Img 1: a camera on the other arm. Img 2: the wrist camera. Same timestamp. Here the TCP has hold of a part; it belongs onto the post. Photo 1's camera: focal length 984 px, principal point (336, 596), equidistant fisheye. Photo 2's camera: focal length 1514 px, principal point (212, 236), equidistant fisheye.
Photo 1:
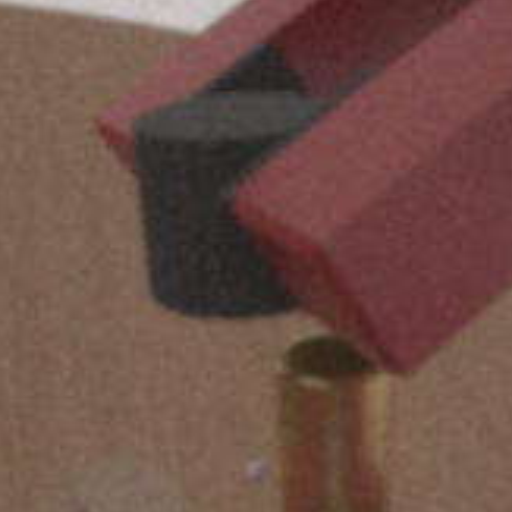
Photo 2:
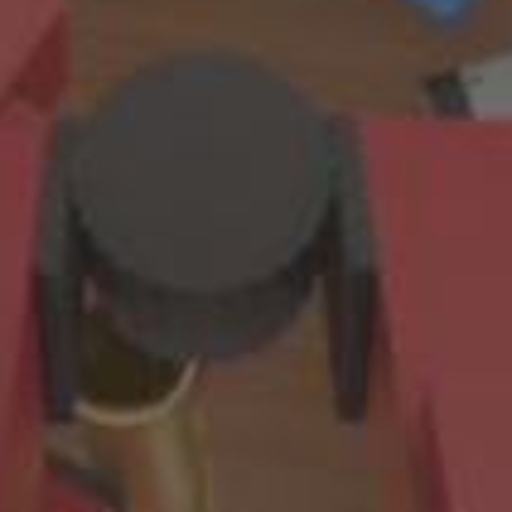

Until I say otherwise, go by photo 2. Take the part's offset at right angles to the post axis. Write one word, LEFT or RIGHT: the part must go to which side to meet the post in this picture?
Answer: LEFT
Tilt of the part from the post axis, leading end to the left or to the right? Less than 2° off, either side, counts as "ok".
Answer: ok
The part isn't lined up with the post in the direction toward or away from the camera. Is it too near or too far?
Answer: Too far
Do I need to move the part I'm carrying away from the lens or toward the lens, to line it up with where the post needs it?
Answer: I need to move it toward the lens.
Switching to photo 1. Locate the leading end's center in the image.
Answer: (244, 280)
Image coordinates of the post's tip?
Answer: (334, 355)
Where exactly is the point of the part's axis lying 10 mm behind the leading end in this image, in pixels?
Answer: (238, 178)
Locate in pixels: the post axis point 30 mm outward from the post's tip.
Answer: (331, 33)
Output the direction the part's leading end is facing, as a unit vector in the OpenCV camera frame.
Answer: [0.02, 0.75, 0.66]
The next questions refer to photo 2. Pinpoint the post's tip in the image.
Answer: (122, 352)
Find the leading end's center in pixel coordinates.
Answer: (203, 254)
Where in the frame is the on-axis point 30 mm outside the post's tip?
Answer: (94, 210)
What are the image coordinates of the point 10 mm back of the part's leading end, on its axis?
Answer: (202, 203)
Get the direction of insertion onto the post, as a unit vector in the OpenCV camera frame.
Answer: [0.00, 0.36, 0.93]
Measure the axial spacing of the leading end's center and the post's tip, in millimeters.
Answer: 6.6 mm
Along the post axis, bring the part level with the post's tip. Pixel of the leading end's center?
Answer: (203, 282)
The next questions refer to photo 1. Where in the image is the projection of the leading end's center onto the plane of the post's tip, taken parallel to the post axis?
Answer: (248, 343)
